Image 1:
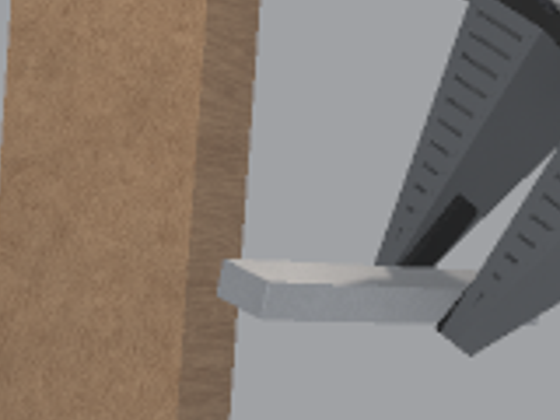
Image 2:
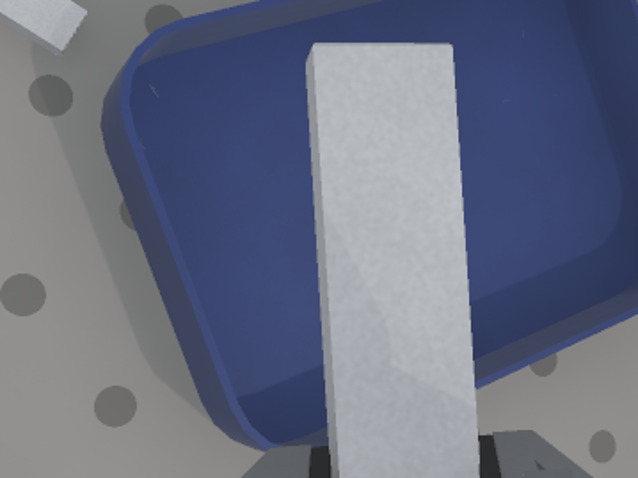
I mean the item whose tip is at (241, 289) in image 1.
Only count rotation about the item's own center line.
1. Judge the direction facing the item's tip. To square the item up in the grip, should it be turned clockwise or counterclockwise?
Clockwise

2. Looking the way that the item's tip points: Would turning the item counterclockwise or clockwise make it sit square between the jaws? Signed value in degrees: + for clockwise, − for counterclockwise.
-11.0

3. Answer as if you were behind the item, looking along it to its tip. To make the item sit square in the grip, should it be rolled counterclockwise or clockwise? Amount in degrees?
Counterclockwise, 11.0°

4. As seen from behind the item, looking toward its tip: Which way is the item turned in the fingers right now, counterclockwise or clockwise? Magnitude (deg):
Clockwise, 11.0°
